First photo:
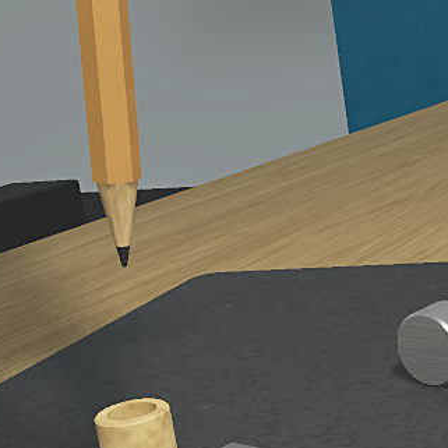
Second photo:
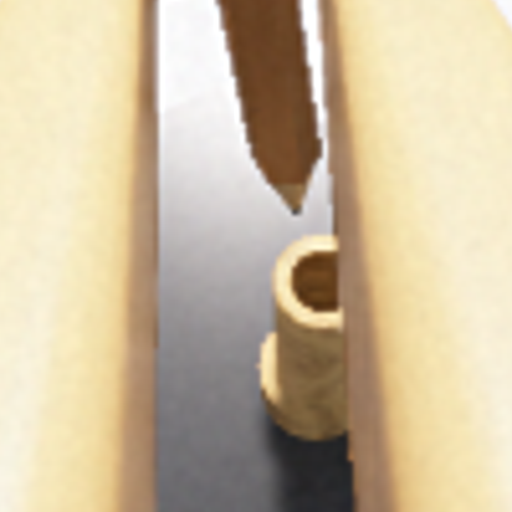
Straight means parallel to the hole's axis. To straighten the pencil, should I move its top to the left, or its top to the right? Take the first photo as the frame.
Top to the left
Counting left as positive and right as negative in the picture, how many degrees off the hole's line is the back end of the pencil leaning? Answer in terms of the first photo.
-6°
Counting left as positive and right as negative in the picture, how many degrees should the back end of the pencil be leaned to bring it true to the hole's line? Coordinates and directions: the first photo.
6°
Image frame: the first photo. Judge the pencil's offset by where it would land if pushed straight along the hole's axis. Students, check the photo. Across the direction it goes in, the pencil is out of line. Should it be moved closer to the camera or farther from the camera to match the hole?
Closer
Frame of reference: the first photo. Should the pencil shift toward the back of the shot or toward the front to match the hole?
Toward the front
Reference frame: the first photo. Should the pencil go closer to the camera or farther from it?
Closer
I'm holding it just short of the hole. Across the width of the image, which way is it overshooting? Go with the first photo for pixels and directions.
To the right.
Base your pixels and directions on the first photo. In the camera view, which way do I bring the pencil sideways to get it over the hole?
To the left
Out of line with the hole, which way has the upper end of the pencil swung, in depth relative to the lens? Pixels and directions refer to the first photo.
Toward the lens
